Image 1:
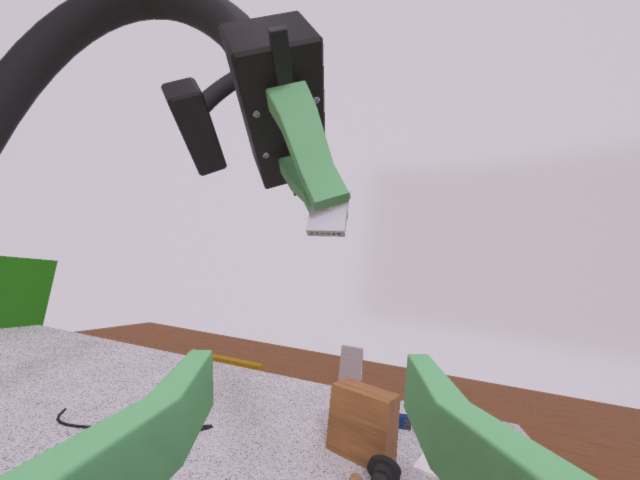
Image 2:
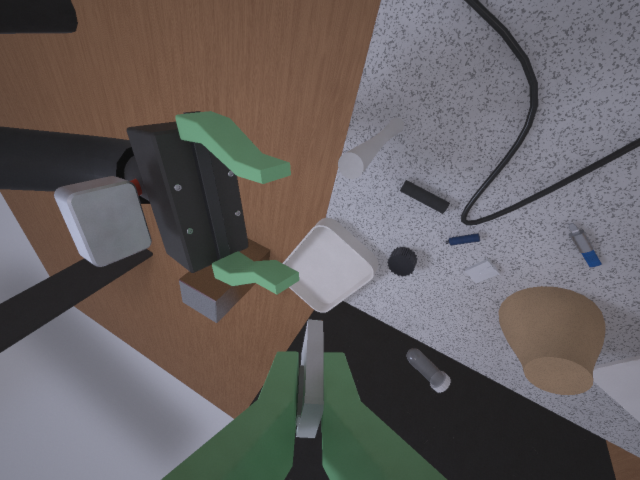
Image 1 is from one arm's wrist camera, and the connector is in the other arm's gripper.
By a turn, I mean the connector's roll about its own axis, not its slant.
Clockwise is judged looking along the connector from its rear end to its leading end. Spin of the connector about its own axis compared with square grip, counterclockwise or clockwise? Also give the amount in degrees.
Clockwise, 6°
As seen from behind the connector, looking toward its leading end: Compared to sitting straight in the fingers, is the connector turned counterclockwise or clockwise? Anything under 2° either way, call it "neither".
Clockwise
